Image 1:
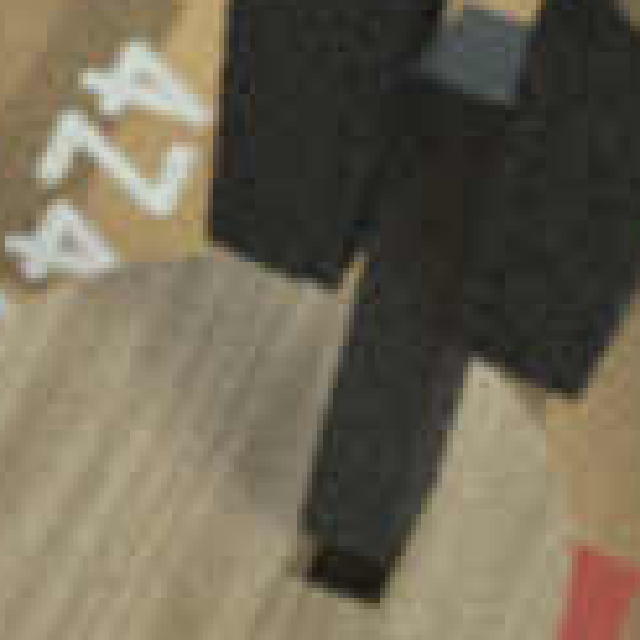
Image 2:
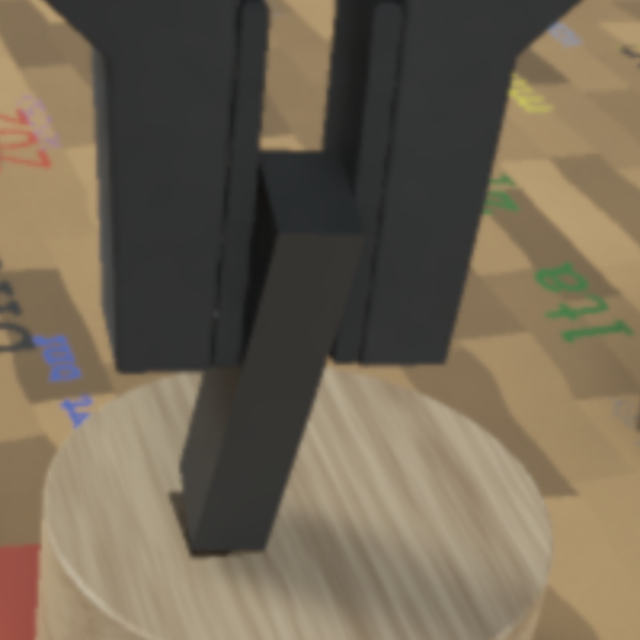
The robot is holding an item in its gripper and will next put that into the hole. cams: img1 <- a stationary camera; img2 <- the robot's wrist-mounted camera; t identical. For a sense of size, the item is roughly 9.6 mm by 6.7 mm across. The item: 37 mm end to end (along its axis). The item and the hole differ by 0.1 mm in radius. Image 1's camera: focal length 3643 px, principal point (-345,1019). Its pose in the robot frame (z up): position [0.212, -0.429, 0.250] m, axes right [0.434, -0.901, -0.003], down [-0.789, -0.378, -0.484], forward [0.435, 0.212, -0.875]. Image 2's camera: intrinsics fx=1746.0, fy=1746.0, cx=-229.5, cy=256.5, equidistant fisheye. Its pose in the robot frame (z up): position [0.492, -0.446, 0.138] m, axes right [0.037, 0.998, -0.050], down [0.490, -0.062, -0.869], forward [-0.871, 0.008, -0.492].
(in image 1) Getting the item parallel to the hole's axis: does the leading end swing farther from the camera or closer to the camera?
Farther
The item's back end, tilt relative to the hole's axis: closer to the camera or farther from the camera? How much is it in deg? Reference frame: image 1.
14° farther
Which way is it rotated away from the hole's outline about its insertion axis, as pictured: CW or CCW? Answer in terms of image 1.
CW
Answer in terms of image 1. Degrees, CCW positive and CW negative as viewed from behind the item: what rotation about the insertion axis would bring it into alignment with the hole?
5°
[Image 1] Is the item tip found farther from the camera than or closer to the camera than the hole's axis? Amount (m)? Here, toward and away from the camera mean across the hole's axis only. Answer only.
0.001 m farther
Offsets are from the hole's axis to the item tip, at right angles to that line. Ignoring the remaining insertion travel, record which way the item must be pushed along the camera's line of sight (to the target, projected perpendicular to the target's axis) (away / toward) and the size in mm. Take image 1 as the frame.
Toward, 1 mm
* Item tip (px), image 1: (365,510)
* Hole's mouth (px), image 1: (355,541)
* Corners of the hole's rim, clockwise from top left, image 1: (334,473), (425,507), (377,610), (285,575)
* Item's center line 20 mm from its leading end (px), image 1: (427,276)
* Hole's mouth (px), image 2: (215,521)
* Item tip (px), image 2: (221,507)
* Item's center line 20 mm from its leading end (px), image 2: (266,351)
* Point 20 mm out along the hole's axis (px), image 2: (237,333)
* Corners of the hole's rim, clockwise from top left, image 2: (166,492), (238,485), (266,552), (191,559)
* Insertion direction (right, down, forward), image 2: [0.05, 0.87, 0.49]
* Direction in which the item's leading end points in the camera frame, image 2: [0.00, 0.73, 0.68]
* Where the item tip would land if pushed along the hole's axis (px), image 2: (218,528)
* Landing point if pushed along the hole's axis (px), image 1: (359,530)
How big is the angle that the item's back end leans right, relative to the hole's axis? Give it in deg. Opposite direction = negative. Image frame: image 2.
6
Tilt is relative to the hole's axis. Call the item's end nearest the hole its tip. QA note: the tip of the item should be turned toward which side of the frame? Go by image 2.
Right
